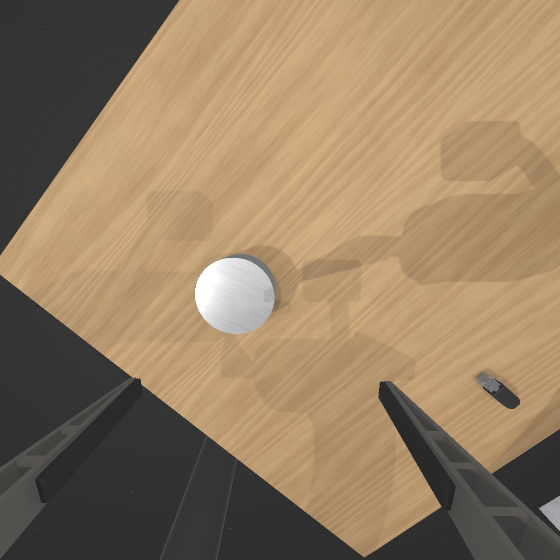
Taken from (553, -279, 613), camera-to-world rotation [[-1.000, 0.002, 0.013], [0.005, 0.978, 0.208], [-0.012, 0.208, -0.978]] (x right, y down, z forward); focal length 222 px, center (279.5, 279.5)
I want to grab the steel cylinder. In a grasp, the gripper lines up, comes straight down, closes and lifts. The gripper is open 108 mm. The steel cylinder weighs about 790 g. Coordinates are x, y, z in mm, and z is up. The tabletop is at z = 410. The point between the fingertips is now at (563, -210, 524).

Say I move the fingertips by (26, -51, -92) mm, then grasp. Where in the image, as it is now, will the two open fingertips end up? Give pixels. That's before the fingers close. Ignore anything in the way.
(171, 255) and (303, 256)

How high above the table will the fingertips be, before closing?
22 mm

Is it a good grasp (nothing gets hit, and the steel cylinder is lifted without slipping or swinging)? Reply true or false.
false
